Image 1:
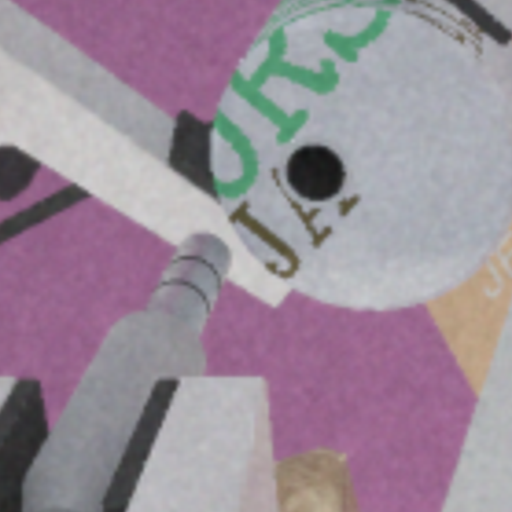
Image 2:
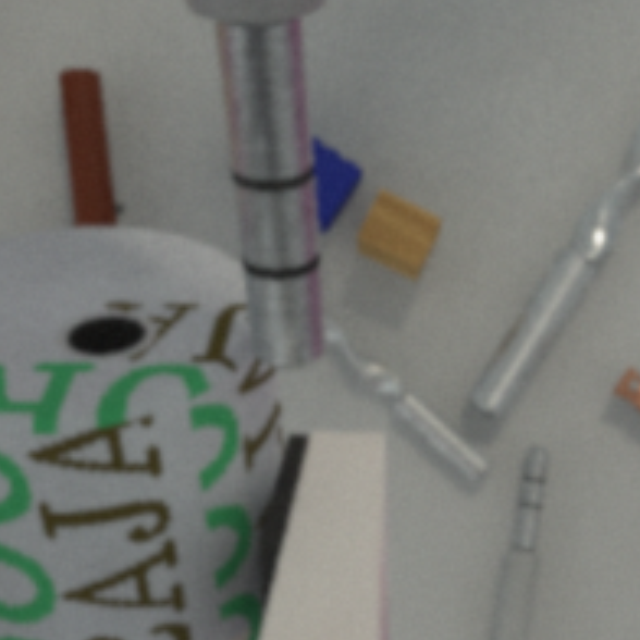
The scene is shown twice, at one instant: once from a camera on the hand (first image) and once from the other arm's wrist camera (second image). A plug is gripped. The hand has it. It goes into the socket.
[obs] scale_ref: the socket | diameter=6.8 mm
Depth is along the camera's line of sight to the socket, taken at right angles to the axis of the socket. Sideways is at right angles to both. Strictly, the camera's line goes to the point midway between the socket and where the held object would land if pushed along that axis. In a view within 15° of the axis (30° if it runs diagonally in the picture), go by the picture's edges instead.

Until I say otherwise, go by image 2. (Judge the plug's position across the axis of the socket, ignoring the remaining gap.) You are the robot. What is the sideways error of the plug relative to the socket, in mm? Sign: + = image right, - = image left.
+15.2 mm
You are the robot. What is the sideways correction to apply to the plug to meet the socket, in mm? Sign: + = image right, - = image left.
-15.2 mm
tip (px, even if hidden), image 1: (205, 255)
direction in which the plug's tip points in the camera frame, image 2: [-0.02, 0.77, 0.63]
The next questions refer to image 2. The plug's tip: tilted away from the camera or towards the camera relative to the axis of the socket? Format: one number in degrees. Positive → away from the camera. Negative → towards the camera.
0
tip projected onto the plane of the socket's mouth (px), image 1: (206, 254)
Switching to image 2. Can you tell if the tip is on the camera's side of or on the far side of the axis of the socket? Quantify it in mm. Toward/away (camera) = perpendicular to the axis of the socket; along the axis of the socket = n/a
7.0 mm to the camera's side
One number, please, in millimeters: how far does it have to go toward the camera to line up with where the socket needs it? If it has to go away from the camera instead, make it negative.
-7.0 mm
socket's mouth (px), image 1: (315, 172)
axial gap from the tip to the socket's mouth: 0.2 mm
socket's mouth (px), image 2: (106, 335)
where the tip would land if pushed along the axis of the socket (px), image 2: (290, 357)
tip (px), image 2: (290, 356)
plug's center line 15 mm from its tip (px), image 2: (274, 192)
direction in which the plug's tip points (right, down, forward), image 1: [-0.02, -0.49, 0.87]
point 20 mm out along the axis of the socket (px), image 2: (64, 113)
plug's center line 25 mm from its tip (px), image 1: (164, 337)
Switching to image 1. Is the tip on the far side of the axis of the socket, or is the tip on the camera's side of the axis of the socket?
far side
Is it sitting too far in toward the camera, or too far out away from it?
Too far out away from it
